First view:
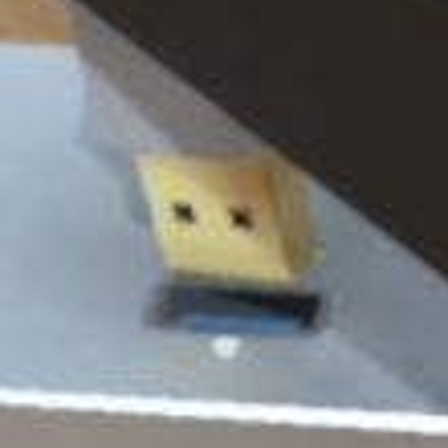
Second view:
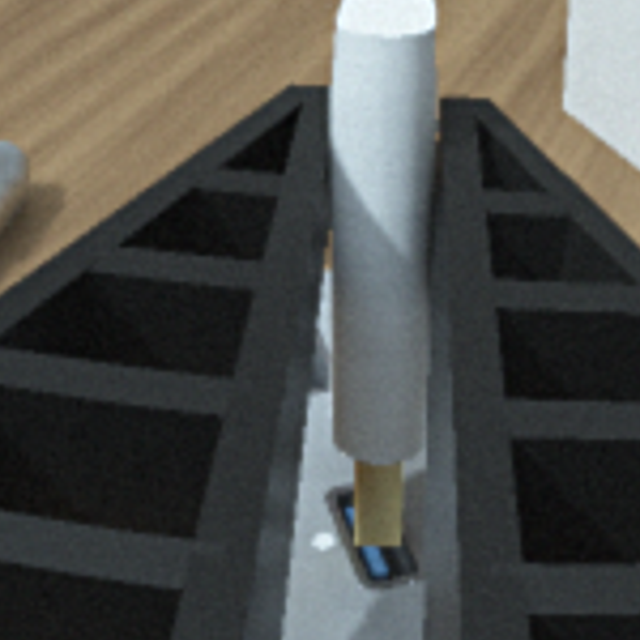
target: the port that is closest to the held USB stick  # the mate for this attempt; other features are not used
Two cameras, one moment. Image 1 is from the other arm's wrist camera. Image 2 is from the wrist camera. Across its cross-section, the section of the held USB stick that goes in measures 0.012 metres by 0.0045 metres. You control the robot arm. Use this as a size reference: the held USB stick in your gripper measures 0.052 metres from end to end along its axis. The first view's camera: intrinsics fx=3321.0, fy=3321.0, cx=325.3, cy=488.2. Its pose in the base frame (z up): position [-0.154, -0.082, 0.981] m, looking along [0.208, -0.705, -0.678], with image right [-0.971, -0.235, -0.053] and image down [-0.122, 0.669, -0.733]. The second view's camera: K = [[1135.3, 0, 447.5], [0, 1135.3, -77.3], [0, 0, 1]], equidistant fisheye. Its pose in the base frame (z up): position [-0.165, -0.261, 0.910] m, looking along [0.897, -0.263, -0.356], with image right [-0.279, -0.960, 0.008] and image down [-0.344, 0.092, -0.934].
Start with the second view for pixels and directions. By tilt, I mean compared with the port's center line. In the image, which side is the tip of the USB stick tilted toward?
Right
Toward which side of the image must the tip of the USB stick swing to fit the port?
Left
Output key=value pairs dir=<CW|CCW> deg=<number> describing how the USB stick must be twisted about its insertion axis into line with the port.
dir=CCW deg=20
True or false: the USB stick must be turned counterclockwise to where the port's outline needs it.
True
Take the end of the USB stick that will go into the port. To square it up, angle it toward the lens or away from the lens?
Away from the lens
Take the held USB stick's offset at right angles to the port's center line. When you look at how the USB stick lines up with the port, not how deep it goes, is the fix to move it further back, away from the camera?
Yes
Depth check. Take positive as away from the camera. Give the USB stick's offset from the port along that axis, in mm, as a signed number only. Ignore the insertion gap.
-0.7
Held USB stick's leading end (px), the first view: (244, 261)
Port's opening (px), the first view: (238, 308)
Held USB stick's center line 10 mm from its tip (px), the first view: (214, 152)
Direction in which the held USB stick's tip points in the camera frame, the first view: [0.22, 0.80, 0.57]
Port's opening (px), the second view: (375, 533)
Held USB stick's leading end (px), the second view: (379, 510)
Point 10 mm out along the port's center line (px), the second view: (379, 469)
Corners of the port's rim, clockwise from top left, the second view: (332, 494), (380, 485), (420, 572), (370, 584)
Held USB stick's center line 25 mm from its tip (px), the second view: (382, 295)
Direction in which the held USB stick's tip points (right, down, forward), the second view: [-0.03, 0.99, 0.15]
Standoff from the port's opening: 4.5 mm
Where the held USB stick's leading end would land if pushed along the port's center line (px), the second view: (377, 538)
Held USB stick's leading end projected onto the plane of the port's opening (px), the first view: (247, 309)
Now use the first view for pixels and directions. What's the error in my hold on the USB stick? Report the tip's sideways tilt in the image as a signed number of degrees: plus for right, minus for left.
10°
